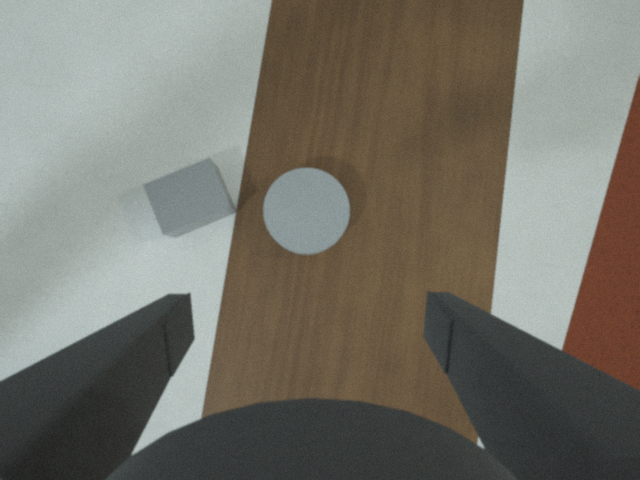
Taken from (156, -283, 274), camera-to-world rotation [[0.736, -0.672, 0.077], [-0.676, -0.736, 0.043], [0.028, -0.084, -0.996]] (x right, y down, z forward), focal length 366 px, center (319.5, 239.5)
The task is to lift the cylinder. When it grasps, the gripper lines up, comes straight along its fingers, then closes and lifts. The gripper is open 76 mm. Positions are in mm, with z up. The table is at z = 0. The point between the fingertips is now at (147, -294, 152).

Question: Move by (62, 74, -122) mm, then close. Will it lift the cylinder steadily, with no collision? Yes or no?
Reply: No

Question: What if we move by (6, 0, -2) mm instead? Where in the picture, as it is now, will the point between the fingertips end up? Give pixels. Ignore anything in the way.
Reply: (323, 301)

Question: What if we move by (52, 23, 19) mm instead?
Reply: (388, 139)

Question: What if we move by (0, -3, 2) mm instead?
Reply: (316, 322)

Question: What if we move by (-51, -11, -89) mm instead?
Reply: (256, 373)
